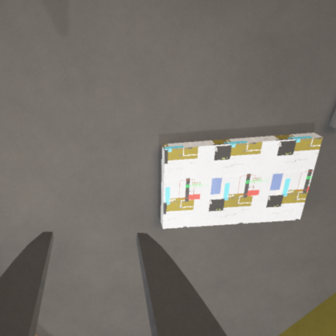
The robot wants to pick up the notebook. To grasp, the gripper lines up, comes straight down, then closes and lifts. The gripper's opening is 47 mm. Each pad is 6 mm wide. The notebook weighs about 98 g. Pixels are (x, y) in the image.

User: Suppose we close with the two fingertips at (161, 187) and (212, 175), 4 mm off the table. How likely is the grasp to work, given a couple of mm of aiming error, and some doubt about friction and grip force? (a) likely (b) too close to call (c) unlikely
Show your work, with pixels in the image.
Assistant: Way in: a finger hits the notebook at (214, 177).
Answer: c
